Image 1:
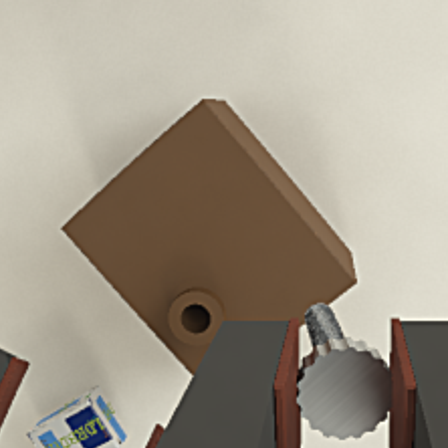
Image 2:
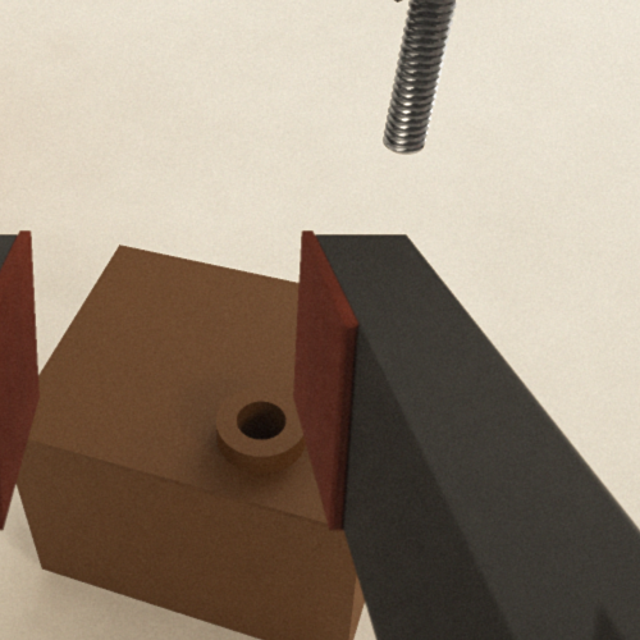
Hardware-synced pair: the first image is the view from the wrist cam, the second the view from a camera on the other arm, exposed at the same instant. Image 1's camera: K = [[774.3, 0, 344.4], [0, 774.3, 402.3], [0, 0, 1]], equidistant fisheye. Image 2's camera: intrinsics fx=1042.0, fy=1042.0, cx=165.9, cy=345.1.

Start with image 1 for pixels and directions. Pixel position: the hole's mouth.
(195, 318)

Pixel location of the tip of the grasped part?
(319, 317)

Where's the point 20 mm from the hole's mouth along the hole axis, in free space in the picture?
(181, 344)

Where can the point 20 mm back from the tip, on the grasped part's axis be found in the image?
(331, 350)

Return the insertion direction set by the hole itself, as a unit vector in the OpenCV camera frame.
[-0.03, -0.37, 0.93]

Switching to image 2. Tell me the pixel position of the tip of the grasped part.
(403, 143)

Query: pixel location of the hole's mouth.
(261, 420)

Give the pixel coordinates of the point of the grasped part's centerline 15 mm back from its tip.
(423, 45)

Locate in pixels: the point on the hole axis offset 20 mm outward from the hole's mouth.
(260, 326)

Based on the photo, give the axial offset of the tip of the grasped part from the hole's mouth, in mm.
32 mm

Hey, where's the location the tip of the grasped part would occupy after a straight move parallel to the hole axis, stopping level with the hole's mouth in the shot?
(384, 306)

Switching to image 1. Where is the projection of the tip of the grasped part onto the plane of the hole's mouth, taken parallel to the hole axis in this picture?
(320, 280)

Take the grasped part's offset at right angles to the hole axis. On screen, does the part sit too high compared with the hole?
Yes

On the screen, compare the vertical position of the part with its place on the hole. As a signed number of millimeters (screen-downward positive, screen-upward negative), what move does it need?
+9 mm

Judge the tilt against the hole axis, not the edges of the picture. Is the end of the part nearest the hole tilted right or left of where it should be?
left

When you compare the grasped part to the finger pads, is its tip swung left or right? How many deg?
Left, 7°

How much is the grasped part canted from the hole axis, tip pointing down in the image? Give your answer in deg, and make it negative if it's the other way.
-1
